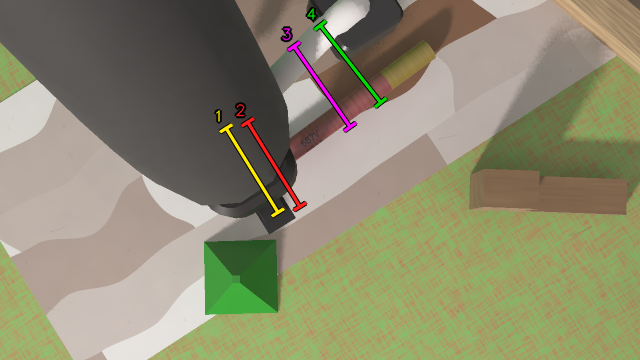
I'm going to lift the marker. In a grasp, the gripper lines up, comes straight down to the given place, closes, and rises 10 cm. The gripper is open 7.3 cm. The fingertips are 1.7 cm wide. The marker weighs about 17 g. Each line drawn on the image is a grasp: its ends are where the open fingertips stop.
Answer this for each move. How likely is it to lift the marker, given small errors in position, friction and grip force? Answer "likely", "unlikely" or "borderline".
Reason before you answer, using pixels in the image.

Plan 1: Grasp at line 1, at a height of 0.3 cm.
Open fingertips: (226, 128) and (277, 212)
Way in: clear.
Between the pads: nothing. They close 0.9 cm to the side of it.
Answer: unlikely
